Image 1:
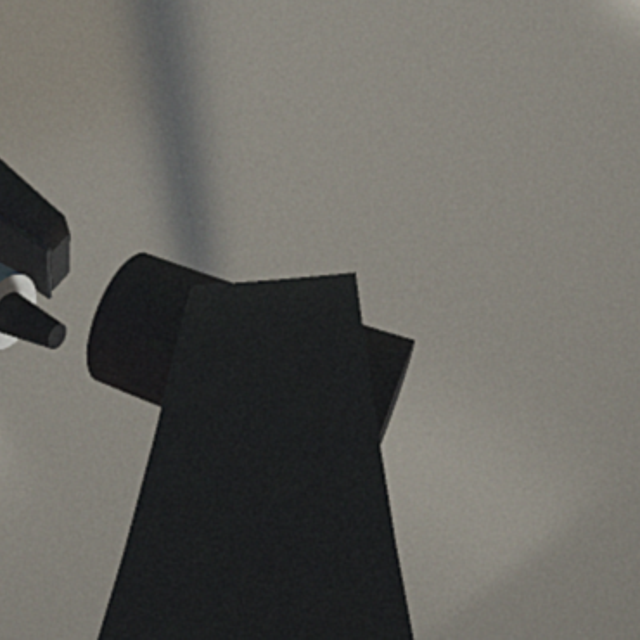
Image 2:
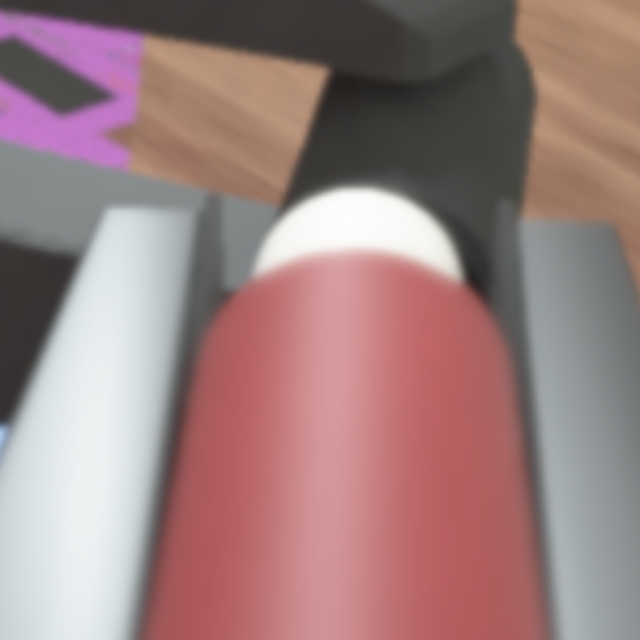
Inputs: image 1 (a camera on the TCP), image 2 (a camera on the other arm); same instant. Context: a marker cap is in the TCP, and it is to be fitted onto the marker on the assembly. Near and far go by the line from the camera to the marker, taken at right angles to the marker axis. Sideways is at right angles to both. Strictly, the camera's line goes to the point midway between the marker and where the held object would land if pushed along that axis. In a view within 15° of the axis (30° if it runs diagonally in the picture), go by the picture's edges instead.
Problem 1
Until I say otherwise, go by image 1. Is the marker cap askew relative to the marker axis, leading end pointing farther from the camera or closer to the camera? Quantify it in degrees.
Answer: 10 degrees closer
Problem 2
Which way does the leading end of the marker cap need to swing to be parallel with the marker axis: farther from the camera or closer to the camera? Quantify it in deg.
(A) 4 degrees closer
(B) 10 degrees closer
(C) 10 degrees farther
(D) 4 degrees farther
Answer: C
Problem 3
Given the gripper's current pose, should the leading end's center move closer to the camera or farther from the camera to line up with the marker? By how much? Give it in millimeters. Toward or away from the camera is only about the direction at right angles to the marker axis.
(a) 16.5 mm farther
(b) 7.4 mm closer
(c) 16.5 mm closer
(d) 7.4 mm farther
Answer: d
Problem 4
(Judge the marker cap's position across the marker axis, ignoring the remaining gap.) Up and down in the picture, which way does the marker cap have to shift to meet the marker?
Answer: Down
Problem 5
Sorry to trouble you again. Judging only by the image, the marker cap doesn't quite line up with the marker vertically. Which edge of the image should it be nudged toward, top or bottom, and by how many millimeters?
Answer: Bottom, 5.4 mm
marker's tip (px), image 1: [57, 336]
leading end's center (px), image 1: [120, 316]
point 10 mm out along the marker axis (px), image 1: [120, 366]
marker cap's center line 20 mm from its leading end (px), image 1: [285, 376]
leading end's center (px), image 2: [381, 308]
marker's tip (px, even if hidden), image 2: [359, 232]
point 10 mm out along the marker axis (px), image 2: [360, 175]
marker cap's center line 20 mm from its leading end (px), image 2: [414, 166]
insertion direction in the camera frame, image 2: [0.02, 0.23, -0.97]
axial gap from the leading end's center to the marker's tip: 11.5 mm
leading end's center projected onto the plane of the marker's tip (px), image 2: [380, 383]
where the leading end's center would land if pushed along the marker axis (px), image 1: [44, 283]
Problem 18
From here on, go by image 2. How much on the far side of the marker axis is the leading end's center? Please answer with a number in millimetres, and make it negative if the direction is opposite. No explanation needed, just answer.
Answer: 9.1
